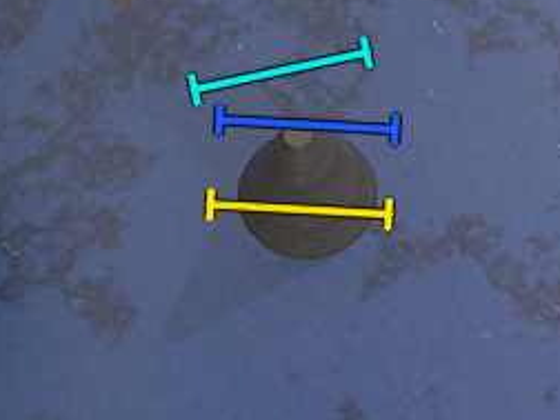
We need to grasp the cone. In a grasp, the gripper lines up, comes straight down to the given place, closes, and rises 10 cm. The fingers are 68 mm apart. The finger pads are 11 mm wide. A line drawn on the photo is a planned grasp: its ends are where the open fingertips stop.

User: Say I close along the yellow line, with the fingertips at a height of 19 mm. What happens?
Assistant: It slips out of the fingers as they lift.
